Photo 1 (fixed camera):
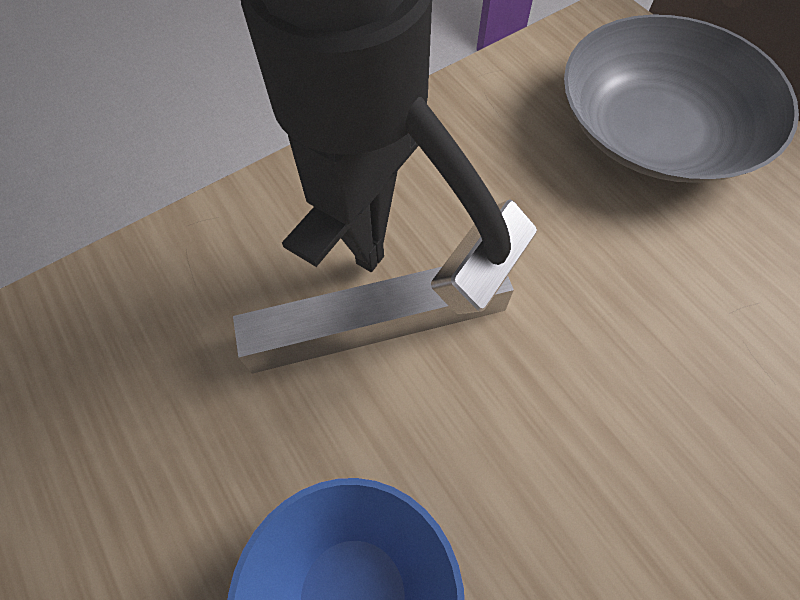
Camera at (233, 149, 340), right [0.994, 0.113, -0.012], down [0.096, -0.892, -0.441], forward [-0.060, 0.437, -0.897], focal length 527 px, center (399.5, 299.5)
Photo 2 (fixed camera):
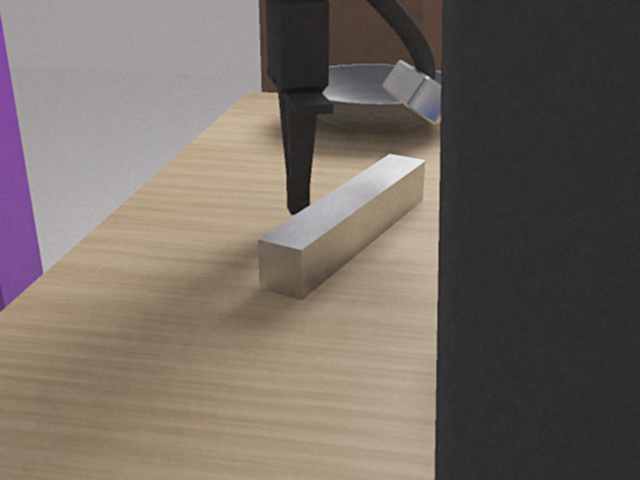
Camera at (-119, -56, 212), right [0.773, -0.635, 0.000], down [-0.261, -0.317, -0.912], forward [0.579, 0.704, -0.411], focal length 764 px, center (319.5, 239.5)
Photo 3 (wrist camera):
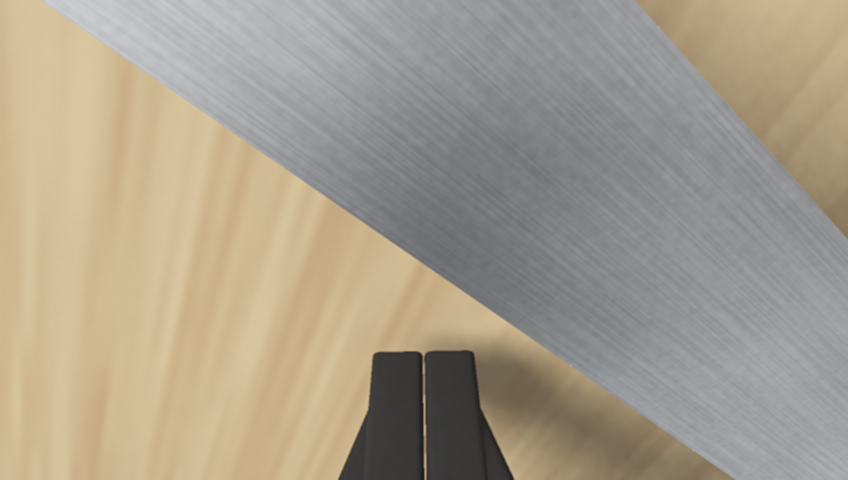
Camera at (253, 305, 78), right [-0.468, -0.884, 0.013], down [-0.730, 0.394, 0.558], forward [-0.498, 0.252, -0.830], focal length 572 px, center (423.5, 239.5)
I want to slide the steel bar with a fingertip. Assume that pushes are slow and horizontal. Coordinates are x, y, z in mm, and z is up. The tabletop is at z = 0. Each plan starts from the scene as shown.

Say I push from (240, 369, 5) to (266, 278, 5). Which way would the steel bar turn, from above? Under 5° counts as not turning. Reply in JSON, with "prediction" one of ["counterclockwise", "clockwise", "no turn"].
{"prediction": "clockwise"}

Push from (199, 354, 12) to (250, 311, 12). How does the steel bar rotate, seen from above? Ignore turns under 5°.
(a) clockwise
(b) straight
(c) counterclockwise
a

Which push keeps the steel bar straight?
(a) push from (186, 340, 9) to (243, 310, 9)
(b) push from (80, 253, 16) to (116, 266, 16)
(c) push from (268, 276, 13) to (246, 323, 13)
(b)
